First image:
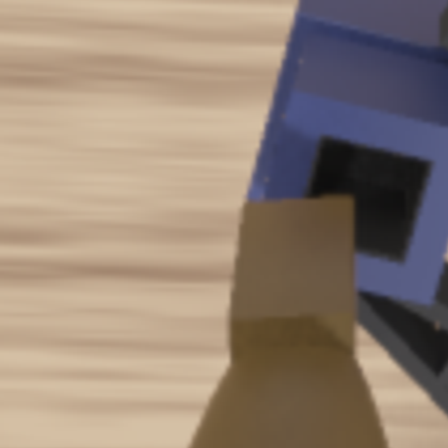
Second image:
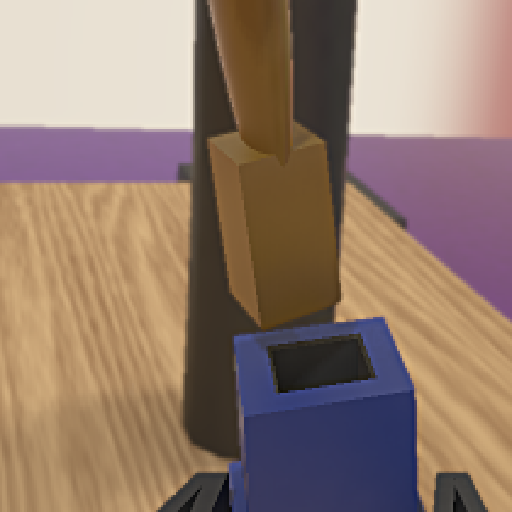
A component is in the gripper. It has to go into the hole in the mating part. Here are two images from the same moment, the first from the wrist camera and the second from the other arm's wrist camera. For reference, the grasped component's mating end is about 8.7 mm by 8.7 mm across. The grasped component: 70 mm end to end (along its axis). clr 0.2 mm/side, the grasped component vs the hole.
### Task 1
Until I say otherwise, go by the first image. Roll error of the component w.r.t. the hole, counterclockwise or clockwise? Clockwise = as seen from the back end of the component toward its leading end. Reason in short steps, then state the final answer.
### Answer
Across its leading end, its midline runs from (248, 246) to (352, 240)
Matched to the hole, that would run from (250, 233) to (350, 253)
So it's rolled about 16° counterclockwise
Final answer: counterclockwise

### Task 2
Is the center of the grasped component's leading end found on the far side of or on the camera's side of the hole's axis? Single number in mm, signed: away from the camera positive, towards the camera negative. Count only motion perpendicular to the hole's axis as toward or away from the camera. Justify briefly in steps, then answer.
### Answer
The first image: leading end at (300, 243), hole at (363, 199)
The second image: leading end at (286, 299), hole at (320, 361)
Let g be the gap along the axis, d the offset away from the first image's camera, and s the offset to the right in the first image
s ≈ -4.5 mm
In the first image it looks 4.0 mm out along the axis: 0.4 g + 0.91 d + 0.03 s = 4.0
In the second image it looks 6.5 mm out along the axis: 0.88 g - 0.1 d - 0.46 s = 6.5
Solving: g = 5.3 mm, d = 2.2 mm
Final answer: 2.2

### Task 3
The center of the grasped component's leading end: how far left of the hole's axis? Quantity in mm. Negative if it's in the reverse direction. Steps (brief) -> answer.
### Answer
Leading end at (300, 243), hole at (363, 199)
Gap along the axis ≈ 5.2 mm
Pushed straight in, it lands at (305, 217)
Its miss has a component of 53.7 px left
Scale that way ≈ 12.02 px/mm
Offset = 53.7 / 12.02 = 4.5 mm
Final answer: 4.5

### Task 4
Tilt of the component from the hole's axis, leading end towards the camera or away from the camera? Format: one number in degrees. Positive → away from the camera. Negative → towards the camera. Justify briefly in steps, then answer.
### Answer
Leading end at (300, 243)
20 mm back along its center line: (291, 388)
If it were straight, that would be at (276, 366)
The difference has a component of 21.1 px away from the camera
At about 12.86 px/mm, that's 21.1 / 12.86 = 1.6 mm
Its back end leans asin(1.6 / 20) = 5° that way, so its leading end points towards the camera
Final answer: -5

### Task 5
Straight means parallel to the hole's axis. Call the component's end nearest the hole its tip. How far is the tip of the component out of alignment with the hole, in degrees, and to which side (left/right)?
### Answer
4 degrees, left

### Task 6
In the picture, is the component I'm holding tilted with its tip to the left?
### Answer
Yes
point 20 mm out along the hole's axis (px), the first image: (349, 310)
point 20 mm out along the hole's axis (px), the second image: (311, 172)
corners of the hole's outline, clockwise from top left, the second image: (270, 347), (357, 335), (372, 376), (279, 391)
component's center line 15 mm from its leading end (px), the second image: (268, 164)
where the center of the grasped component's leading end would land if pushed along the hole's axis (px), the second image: (288, 346)

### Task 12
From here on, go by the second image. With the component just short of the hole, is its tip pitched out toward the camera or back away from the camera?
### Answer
Back away from the camera

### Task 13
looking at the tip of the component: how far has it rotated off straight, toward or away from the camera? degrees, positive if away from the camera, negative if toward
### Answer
+4°

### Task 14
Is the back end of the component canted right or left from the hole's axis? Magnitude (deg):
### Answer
4° left

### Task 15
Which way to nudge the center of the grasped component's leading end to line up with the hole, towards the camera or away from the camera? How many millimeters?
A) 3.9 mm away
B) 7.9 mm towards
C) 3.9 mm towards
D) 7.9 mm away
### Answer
C

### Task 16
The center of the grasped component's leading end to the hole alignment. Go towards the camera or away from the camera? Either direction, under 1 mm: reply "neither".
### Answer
towards
